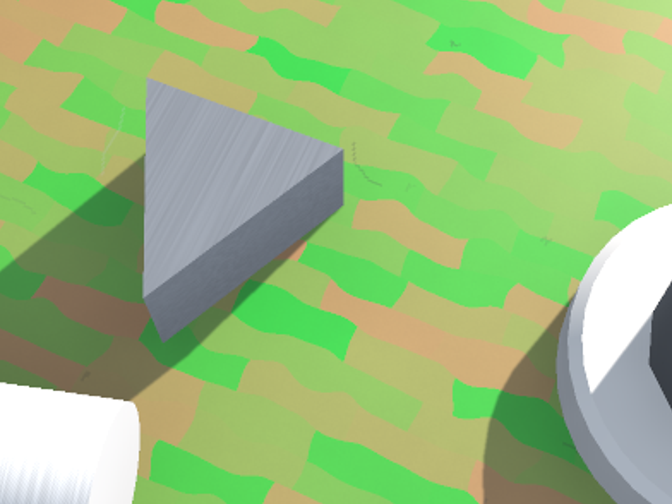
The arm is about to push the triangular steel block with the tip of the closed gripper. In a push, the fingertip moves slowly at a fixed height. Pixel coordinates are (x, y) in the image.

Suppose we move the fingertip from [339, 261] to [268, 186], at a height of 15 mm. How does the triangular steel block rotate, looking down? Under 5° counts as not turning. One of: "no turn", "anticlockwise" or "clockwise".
anticlockwise
